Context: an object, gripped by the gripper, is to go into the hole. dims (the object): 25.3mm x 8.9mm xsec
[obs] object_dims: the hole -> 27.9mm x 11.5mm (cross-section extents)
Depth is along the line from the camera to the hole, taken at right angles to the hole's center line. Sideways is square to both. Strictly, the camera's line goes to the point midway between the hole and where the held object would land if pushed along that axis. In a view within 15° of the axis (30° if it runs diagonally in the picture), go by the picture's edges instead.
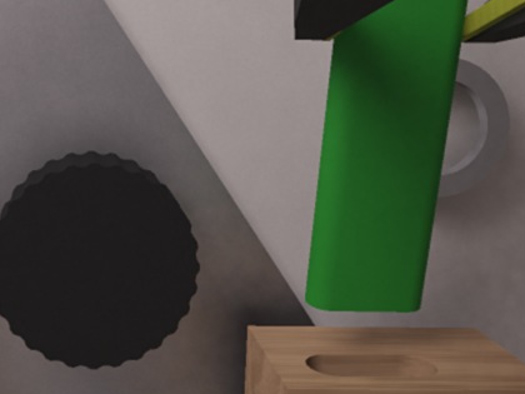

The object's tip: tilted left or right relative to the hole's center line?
left

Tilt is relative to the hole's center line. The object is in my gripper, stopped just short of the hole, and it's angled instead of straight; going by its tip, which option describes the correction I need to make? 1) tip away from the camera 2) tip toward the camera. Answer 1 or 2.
2

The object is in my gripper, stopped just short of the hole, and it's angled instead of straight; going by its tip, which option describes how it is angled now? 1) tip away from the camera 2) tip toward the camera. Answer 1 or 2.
1

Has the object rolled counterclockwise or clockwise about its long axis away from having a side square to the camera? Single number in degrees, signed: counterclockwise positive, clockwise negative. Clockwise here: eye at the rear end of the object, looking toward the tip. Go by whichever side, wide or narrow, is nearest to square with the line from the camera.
22.4

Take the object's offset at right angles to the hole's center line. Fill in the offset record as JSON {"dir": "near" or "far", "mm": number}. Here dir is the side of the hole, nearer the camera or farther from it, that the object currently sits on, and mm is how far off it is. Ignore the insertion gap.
{"dir": "far", "mm": 5.9}

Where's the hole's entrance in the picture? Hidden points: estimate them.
(370, 365)

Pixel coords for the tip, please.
(362, 302)

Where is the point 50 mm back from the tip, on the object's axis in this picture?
(391, 80)

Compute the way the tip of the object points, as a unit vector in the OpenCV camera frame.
[-0.02, 0.96, 0.28]

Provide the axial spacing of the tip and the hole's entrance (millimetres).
11.9 mm

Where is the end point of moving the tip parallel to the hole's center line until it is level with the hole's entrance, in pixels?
(359, 353)

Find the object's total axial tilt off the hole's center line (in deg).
8.6°
